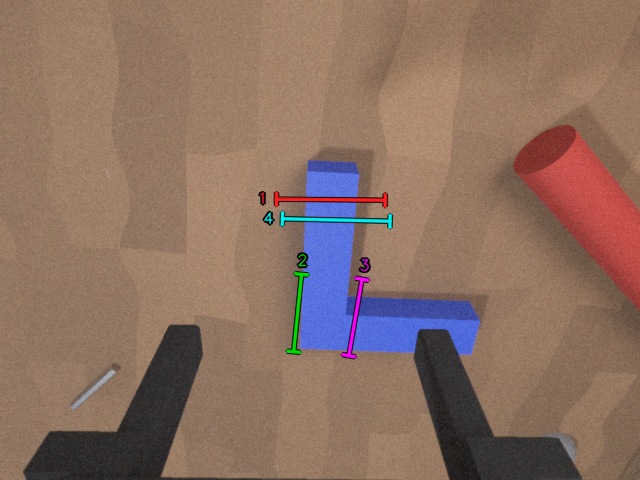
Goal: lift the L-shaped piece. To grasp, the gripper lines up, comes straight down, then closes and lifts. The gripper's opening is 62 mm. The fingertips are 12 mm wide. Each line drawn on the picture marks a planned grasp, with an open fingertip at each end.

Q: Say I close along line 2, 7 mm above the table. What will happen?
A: A finger hits the L-shaped piece on the way in.
